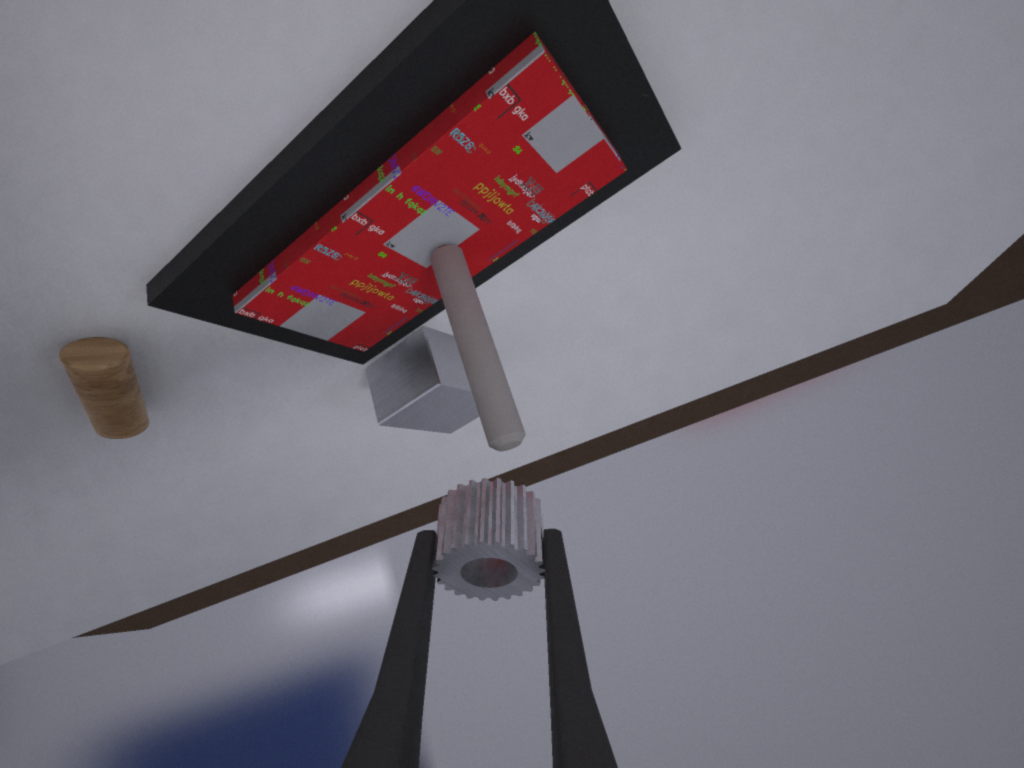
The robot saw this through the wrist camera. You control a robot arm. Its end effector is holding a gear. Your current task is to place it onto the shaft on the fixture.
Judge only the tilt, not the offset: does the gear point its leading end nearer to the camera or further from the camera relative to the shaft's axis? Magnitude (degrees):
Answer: 27 degrees further

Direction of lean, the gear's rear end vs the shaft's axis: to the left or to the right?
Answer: Left

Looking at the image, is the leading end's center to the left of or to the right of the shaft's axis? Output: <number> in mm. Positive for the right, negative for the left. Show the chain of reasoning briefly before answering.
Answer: Leading end at [491, 510], shaft at [509, 446]
Gap along the axis ≈ 14.4 mm
Pushed straight on, it lands at [475, 458]
Its miss has a component of 36.1 px to the left
Scale that way ≈ 3.75 px/mm
Offset = 36.1 / 3.75 = 9.6 mm
So: -9.6

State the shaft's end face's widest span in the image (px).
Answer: 26

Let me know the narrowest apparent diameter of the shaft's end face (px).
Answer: 7

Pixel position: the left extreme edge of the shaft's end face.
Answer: [497, 450]

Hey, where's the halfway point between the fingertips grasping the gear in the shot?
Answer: [490, 538]

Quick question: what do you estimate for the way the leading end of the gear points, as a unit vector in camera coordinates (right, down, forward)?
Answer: [0.00, -0.66, 0.75]

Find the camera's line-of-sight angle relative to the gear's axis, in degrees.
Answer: 55

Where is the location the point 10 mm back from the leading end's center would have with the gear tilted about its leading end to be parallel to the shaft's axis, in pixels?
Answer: [502, 548]

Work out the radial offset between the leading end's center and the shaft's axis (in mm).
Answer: 9.7
